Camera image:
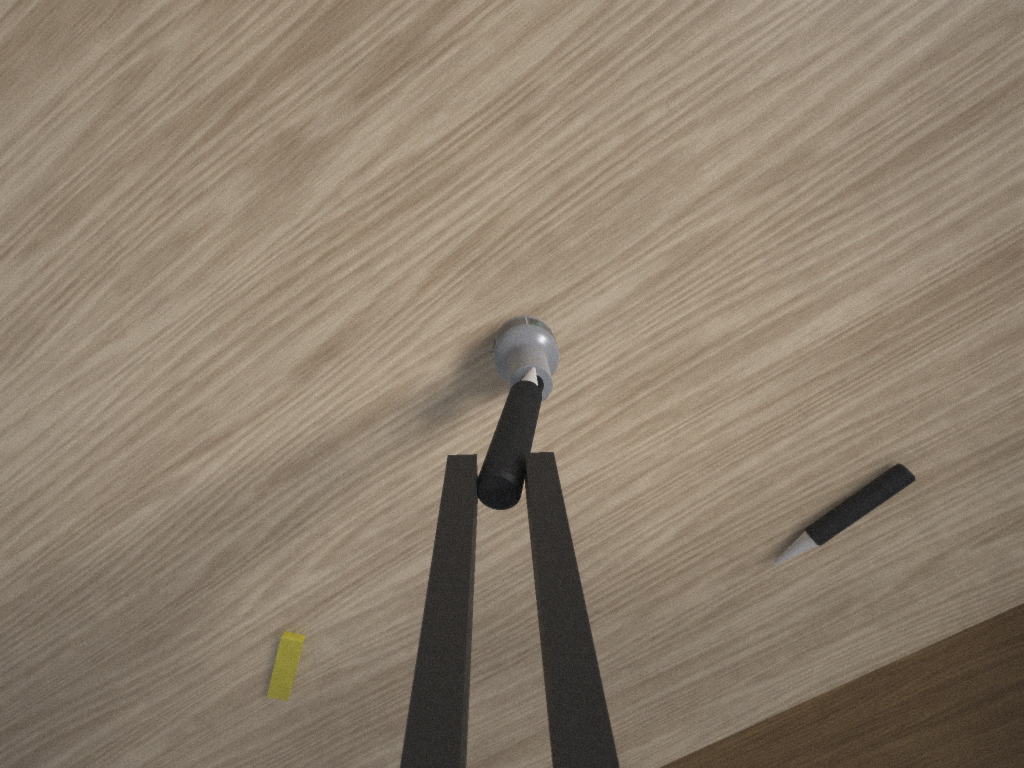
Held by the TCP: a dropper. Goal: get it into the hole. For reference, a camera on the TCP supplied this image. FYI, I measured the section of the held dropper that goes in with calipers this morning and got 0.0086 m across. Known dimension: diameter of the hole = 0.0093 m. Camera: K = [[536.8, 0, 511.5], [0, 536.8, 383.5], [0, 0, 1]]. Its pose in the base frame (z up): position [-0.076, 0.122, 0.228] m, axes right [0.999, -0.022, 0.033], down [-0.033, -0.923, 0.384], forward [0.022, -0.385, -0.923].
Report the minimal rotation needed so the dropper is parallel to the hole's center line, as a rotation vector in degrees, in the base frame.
[1, 10, 0]
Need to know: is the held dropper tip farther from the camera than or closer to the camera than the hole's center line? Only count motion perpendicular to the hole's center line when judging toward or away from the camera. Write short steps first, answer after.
Tip at x=533, y=369, hole at x=531, y=385
Gap along the axis ≈ 0.3 mm
Pushed straight in, it lands at x=533, y=369
Its miss has a component of 15.9 px closer to the camera
Scale that way ≈ 2.54 px/mm
Offset = 15.9 / 2.54 = 6.3 mm
So: closer
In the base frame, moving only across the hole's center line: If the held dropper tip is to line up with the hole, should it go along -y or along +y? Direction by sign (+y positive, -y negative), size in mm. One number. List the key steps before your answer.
Move right ≈ -1.8 mm, along [0.99, 0.16, 0.00]
Move farther from the camera ≈ 6.3 mm, along [0.16, -0.99, 0.00]
y: -1.8 × 0.16 + 6.3 × -0.99 = -6.5 mm
So: -6.5
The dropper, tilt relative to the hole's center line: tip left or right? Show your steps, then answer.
Tip at x=533, y=369
50 mm back along its center line: x=515, y=432
If it were straight, that would be at x=545, y=434
The difference has a component of 29.9 px left
At about 3.62 px/mm, that's 29.9 / 3.62 = 8.3 mm
Its tail end leans asin(8.3 / 50) = 10° that way, so its tip points right
So: right
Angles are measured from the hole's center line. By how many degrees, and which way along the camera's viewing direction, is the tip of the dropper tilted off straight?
2° away from the camera
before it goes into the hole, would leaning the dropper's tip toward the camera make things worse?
no
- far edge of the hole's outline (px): x=533, y=396
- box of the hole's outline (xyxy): [518, 373, 543, 397]
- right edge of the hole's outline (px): x=543, y=383
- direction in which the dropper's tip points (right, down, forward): [0.14, -0.37, 0.92]
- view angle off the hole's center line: 23 degrees
